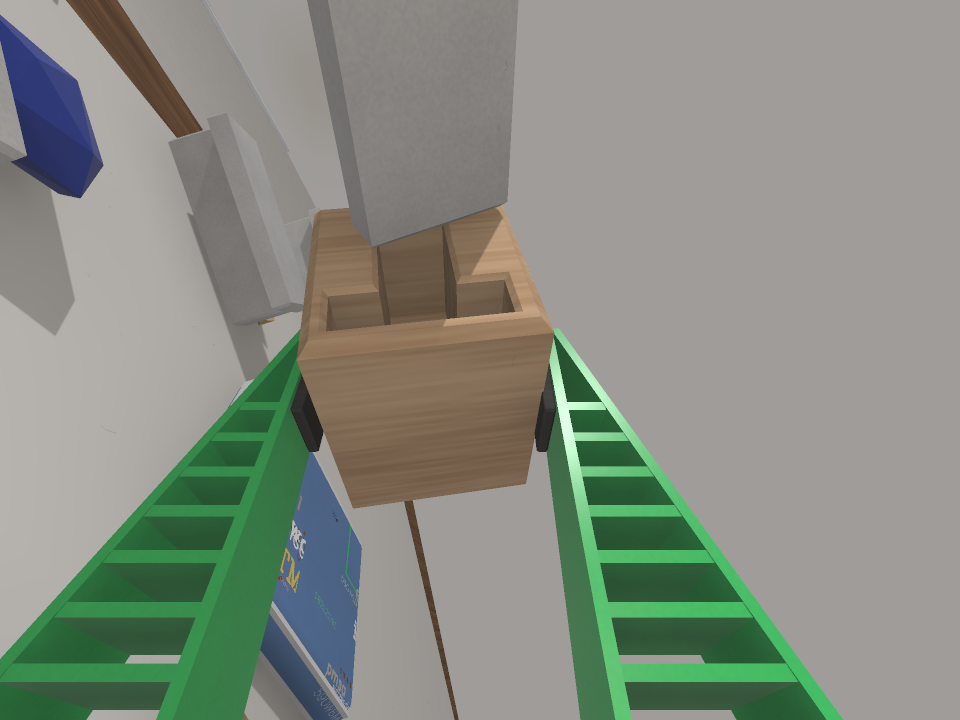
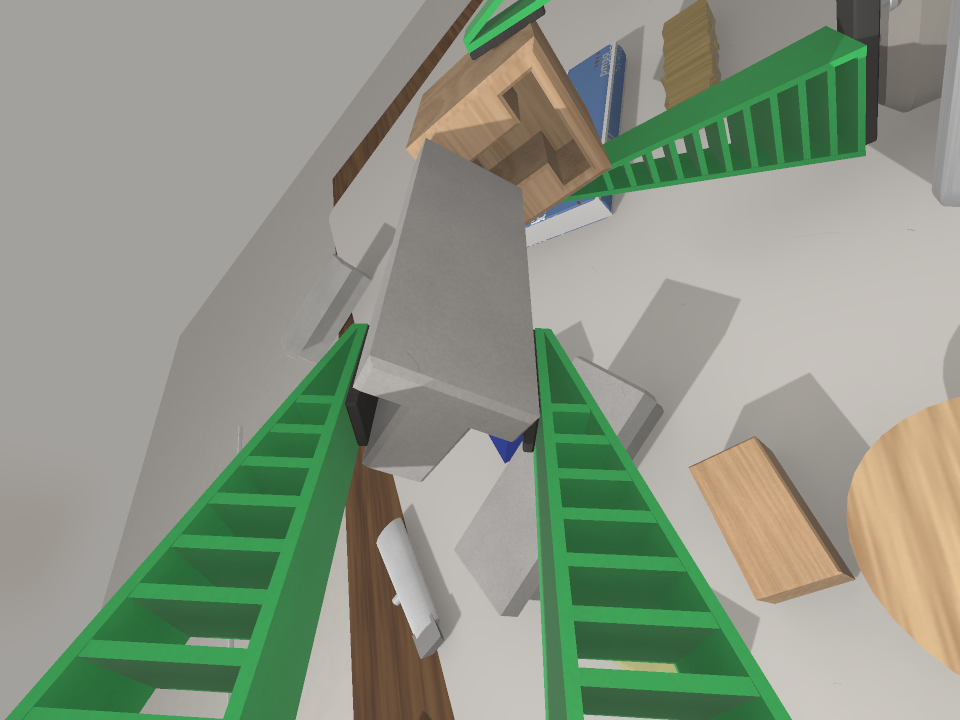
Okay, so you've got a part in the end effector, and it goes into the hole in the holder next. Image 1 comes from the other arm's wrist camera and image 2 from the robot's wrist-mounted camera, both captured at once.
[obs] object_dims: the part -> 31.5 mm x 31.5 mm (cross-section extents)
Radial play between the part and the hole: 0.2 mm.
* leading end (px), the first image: (407, 197)
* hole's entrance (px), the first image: (414, 261)
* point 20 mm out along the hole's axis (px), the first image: (404, 155)
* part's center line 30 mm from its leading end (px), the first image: (390, 36)
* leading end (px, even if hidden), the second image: (452, 206)
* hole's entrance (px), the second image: (515, 159)
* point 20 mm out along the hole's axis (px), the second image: (518, 190)
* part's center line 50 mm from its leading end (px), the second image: (438, 310)
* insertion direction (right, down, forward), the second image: [0.03, -0.71, 0.70]
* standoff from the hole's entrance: 0.5 mm
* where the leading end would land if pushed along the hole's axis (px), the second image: (452, 205)
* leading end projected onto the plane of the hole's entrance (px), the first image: (407, 199)

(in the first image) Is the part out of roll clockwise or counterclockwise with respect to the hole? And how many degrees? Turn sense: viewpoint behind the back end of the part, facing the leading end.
counterclockwise, 23.8°

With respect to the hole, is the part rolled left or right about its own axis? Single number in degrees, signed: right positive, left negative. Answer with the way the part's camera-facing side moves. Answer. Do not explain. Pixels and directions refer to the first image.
23.8

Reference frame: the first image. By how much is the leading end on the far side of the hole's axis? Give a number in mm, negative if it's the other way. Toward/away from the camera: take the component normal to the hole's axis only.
23.8

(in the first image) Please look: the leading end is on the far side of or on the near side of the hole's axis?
far side

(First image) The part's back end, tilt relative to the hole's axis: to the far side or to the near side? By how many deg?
far side, 1.1°

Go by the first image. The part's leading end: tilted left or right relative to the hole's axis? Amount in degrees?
right, 0.6°

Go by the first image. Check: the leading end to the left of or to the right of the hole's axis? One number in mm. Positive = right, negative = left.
-0.2

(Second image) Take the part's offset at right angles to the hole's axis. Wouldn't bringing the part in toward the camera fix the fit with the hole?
Yes

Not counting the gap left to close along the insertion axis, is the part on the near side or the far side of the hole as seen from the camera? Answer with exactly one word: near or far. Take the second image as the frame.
far

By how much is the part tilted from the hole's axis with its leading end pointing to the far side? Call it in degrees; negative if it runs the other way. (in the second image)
-1.1

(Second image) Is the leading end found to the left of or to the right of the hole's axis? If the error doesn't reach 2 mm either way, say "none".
left

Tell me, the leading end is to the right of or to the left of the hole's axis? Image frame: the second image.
left

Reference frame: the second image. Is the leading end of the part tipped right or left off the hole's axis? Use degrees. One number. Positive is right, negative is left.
0.5
